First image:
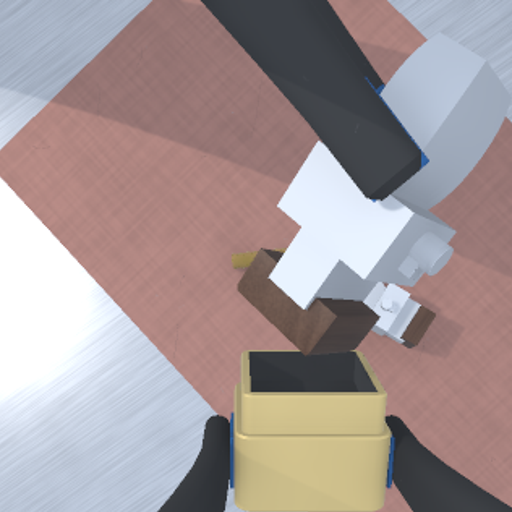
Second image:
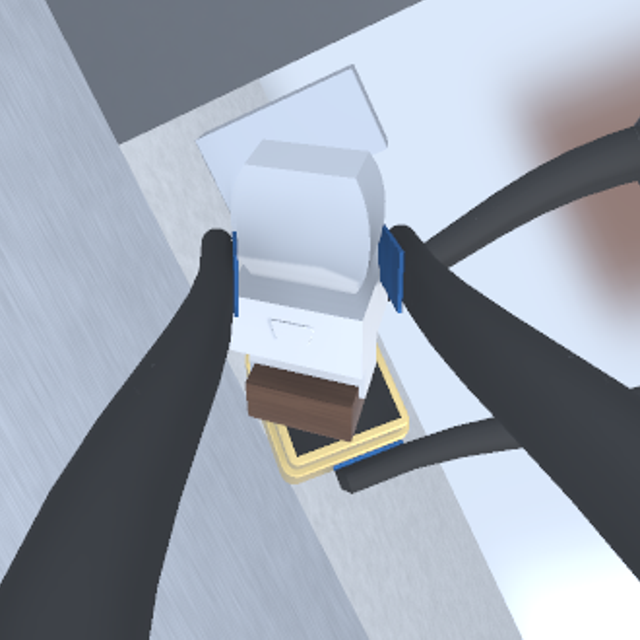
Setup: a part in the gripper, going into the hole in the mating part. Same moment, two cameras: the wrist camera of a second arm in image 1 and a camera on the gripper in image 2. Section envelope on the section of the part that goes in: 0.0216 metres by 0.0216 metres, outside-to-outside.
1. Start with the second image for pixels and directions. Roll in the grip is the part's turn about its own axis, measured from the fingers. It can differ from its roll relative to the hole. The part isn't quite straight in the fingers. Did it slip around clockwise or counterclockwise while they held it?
It slipped around clockwise, 23 degrees.

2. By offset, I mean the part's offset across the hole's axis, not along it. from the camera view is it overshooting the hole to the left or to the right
to the left

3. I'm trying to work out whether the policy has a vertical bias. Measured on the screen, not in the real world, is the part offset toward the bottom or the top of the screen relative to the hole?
Bottom

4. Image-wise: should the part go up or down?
Up

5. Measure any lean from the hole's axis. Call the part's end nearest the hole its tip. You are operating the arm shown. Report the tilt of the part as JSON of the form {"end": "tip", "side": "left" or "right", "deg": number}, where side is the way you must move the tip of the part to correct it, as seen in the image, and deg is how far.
{"end": "tip", "side": "left", "deg": 3}

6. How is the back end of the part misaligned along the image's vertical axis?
Tilted up

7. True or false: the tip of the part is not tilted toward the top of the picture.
True
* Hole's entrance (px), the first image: [307, 370]
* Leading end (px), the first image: [295, 322]
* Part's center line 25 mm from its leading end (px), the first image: [366, 222]
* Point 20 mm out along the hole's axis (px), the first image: [312, 276]
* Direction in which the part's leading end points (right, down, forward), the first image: [-0.52, 0.74, 0.44]
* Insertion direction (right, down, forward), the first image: [0.00, 0.93, 0.37]
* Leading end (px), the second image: [313, 392]
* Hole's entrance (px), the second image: [328, 382]
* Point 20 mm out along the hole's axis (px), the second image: [335, 361]
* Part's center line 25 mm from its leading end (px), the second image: [311, 300]
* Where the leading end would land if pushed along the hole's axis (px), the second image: [311, 401]
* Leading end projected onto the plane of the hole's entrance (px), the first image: [294, 362]

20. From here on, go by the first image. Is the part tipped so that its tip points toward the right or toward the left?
Its tip points toward the left.
